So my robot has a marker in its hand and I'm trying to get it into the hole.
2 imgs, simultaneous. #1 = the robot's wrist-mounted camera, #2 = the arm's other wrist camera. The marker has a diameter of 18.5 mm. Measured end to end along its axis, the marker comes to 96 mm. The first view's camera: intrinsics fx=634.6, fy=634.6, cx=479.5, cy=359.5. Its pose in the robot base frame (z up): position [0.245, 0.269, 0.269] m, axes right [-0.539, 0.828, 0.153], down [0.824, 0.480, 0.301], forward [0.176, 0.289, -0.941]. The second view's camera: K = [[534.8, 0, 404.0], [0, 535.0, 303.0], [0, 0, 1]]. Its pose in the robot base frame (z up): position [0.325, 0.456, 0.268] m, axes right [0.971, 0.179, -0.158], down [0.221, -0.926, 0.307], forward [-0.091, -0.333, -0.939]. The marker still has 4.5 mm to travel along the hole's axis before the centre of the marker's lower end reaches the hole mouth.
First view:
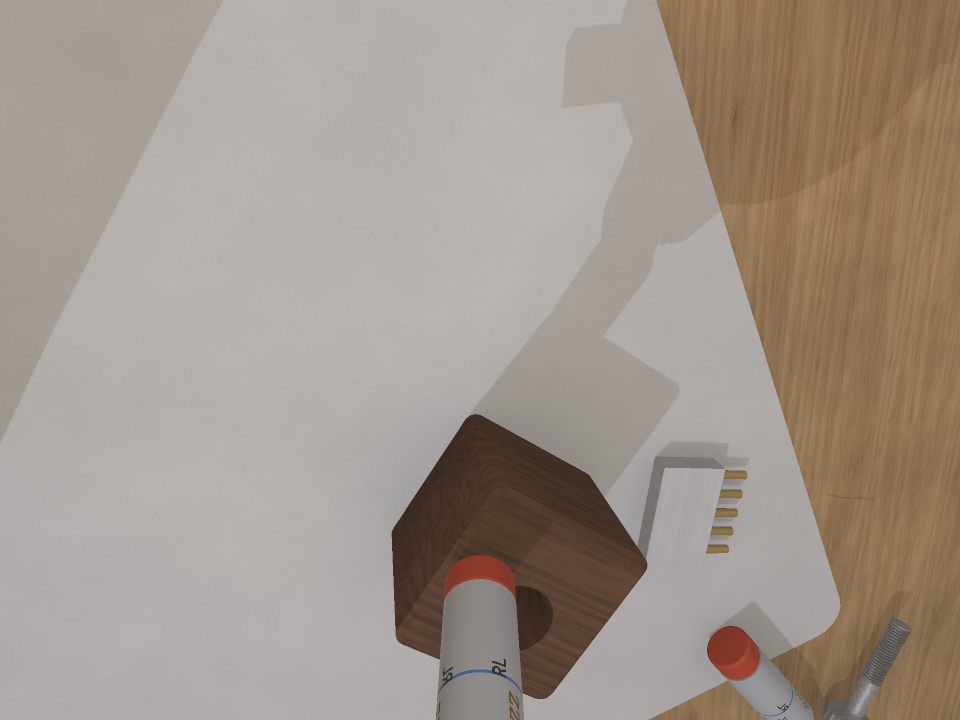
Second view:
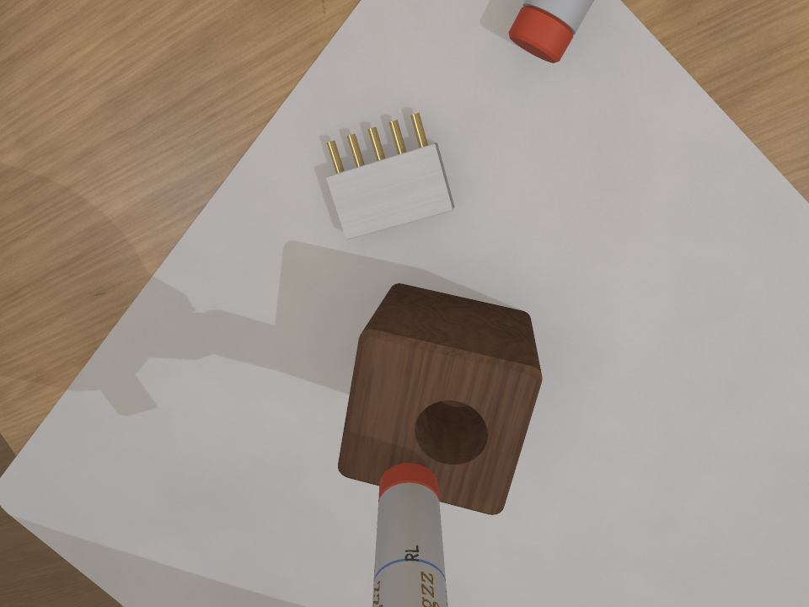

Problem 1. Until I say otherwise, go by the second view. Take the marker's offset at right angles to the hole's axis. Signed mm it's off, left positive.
9.9 mm

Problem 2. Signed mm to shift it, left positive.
-9.9 mm

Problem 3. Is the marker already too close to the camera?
No

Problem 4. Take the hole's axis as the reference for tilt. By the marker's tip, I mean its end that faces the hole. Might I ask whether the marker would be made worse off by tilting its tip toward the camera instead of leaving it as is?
Yes

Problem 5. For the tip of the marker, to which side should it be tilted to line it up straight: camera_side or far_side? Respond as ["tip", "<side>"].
["tip", "far_side"]
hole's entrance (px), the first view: (514, 619)
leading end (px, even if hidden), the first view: (479, 580)
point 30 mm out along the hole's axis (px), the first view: (540, 705)
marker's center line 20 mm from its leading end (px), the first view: (479, 640)
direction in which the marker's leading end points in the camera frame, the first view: [0.00, -0.40, 0.91]
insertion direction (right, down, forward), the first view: [-0.15, -0.30, 0.94]
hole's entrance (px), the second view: (450, 433)
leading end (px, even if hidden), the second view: (408, 484)
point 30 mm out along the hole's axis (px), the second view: (442, 495)
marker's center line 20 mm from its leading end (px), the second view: (409, 534)
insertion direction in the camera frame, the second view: [0.16, -0.31, 0.94]
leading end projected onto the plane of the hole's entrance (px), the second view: (410, 475)
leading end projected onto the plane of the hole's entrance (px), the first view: (477, 569)
